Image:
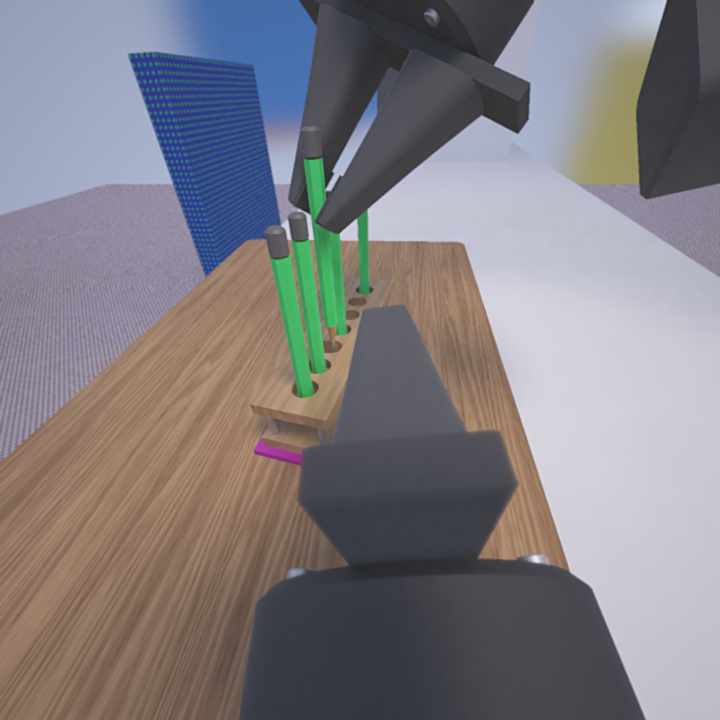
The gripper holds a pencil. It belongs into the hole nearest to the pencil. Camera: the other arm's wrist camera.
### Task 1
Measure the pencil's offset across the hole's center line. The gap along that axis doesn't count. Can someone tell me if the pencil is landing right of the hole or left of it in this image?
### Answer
It's landing right of it.
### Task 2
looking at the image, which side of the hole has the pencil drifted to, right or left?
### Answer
right
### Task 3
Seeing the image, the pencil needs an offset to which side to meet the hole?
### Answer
The left
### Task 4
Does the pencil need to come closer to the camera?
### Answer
No.
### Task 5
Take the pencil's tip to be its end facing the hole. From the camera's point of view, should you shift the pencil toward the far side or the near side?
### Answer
The far side
